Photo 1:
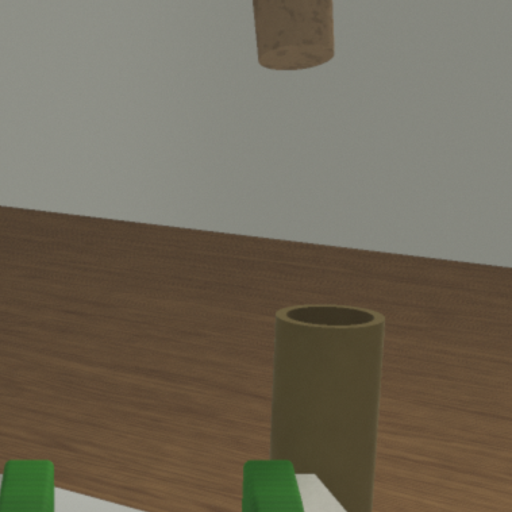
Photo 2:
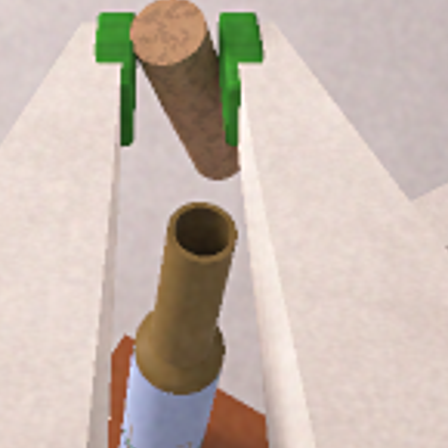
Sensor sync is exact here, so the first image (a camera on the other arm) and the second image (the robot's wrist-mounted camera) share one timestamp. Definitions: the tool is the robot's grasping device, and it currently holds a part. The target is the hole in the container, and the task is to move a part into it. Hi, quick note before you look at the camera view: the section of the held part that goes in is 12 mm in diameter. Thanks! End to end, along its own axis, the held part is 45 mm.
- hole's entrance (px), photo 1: (330, 315)
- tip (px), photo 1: (296, 57)
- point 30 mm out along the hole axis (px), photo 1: (341, 104)
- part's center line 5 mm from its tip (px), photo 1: (293, 23)
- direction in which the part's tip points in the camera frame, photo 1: [0.06, 0.99, -0.08]
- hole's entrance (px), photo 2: (202, 231)
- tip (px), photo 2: (219, 154)
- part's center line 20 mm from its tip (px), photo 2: (198, 105)
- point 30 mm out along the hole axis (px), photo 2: (219, 146)
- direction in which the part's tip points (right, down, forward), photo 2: [0.23, 0.58, 0.78]
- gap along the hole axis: 36.2 mm
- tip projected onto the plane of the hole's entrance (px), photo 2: (198, 258)
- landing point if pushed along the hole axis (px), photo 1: (284, 310)
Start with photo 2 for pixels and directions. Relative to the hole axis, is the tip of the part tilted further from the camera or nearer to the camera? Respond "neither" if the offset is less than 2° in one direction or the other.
further
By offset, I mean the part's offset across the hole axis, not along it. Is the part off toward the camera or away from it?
toward
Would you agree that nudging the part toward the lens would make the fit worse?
Yes
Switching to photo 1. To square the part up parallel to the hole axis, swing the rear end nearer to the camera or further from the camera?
nearer
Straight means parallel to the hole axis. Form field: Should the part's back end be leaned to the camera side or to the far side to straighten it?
The back end should be leaned 21° to the camera side.
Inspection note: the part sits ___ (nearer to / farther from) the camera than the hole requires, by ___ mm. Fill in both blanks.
Farther from, 2.6 mm
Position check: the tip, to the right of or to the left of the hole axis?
left
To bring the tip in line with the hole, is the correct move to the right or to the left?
right
